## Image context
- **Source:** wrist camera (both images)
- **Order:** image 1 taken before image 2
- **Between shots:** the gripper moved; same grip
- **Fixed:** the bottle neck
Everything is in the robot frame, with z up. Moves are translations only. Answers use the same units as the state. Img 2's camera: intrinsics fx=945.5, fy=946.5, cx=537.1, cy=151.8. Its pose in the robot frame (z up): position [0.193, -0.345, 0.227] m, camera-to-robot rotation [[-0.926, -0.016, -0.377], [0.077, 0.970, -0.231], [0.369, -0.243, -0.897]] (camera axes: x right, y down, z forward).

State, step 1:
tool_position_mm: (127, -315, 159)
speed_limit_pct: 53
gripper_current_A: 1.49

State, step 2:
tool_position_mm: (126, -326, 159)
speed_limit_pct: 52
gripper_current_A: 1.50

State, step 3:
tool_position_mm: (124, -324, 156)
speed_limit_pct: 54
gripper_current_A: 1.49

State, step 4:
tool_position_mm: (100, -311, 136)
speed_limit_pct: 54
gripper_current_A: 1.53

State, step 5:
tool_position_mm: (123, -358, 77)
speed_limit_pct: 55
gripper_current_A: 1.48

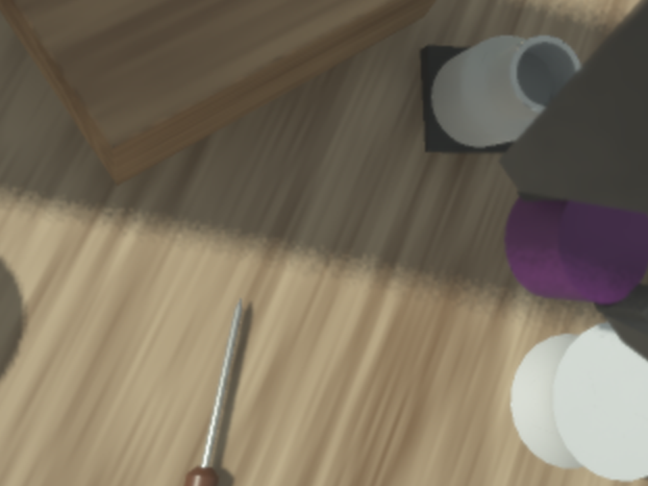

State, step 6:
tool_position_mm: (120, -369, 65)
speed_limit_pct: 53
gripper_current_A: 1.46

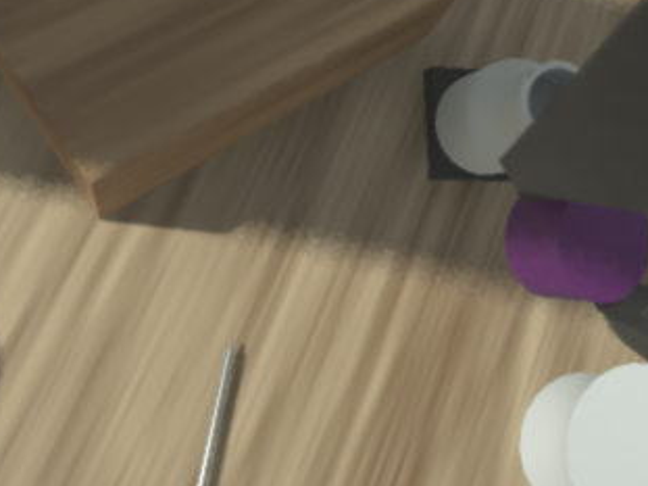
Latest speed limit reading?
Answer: 53%
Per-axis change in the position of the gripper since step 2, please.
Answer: (-6, -43, -94)
